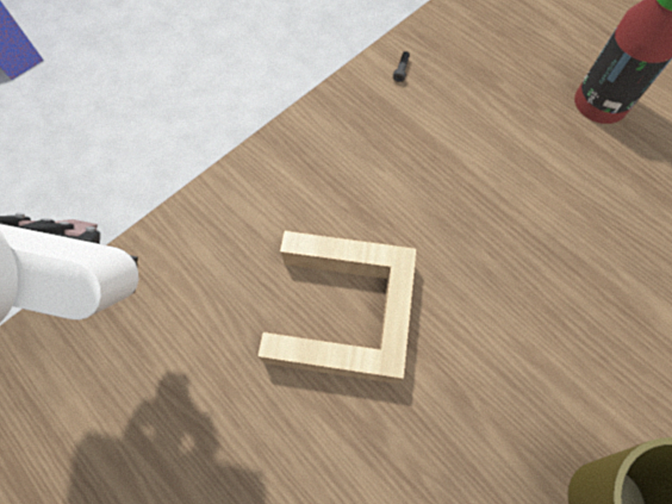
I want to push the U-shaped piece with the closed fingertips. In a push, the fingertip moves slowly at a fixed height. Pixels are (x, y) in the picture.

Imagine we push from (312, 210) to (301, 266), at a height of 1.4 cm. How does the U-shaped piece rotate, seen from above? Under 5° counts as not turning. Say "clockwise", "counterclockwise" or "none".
counterclockwise
